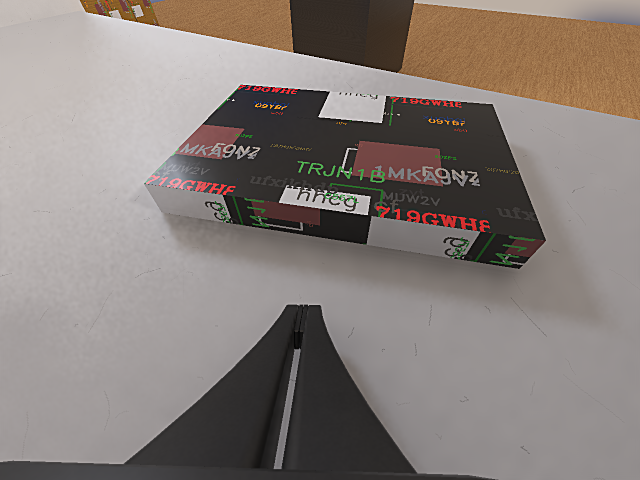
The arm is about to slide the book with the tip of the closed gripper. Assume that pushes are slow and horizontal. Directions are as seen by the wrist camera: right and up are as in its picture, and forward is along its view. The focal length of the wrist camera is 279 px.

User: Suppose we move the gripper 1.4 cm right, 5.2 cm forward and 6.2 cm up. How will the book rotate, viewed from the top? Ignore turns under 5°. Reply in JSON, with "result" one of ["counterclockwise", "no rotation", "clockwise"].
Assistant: {"result": "no rotation"}

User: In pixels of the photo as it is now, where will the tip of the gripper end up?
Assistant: (331, 192)

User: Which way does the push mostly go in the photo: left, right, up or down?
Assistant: up

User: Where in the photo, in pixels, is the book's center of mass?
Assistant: (344, 152)

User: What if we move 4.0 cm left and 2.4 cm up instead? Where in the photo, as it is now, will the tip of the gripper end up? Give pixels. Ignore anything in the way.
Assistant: (213, 258)
